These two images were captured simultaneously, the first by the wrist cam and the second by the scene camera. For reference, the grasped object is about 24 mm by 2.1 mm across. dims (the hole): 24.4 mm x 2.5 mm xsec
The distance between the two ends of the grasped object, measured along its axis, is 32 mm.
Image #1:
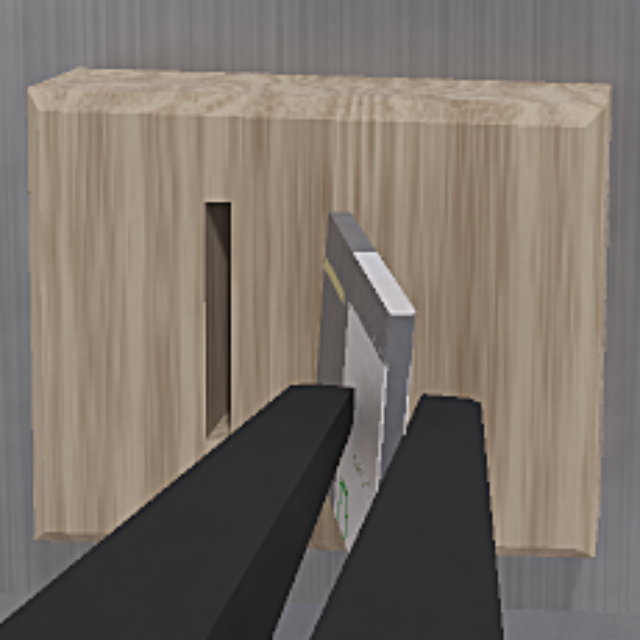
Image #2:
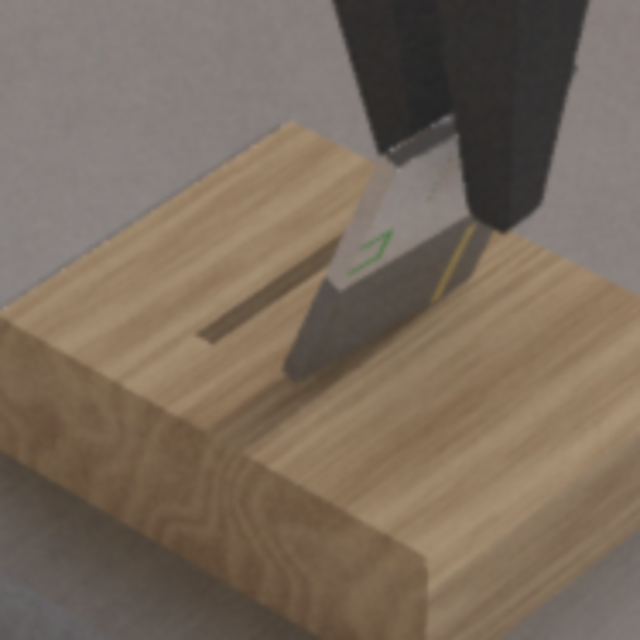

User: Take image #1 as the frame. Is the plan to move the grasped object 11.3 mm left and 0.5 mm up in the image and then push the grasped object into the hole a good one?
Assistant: Not yet. Tilt the grasped object's tail end 21 degrees left, pivoting on its leading end. Turn it 4 degrees counterclockwise, as seen from its tail end. Then make that move, and guide it straight in.

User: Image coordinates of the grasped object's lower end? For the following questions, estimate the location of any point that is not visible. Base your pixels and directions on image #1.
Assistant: [330, 329]

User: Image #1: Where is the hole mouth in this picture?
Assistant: [217, 322]

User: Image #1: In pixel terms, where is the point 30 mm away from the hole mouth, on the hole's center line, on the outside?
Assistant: [103, 444]

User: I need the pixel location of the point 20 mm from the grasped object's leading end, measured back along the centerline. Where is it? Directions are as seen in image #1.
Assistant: [365, 404]

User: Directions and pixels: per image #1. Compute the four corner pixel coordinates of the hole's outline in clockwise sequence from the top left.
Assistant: [204, 201], [230, 202], [230, 440], [205, 439]

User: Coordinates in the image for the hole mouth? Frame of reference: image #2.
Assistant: [287, 281]

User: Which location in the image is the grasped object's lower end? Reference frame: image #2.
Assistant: [376, 324]

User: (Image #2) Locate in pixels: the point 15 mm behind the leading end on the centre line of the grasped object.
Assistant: [424, 227]

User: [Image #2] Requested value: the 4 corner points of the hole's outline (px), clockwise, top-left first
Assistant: [193, 334], [359, 220], [379, 230], [213, 345]

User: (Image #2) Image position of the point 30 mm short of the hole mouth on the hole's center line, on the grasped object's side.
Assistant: [290, 18]

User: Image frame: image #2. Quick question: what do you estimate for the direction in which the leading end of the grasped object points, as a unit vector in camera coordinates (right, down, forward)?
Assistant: [-0.25, 0.56, 0.79]

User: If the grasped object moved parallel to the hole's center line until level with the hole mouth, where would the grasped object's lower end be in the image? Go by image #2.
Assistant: [376, 330]

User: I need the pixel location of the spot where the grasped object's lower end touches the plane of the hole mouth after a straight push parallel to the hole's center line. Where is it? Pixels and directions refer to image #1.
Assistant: [332, 327]

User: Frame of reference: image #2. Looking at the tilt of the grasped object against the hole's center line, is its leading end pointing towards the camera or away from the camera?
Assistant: Away

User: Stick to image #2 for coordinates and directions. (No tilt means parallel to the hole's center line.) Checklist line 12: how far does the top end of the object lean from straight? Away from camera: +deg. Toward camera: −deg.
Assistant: -14°

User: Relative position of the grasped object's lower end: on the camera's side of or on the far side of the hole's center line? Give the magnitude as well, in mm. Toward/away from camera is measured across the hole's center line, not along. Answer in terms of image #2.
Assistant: 7.4 mm to the camera's side

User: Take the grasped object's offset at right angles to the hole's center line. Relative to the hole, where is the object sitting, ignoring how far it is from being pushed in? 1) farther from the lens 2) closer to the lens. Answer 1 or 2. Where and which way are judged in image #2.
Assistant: 2
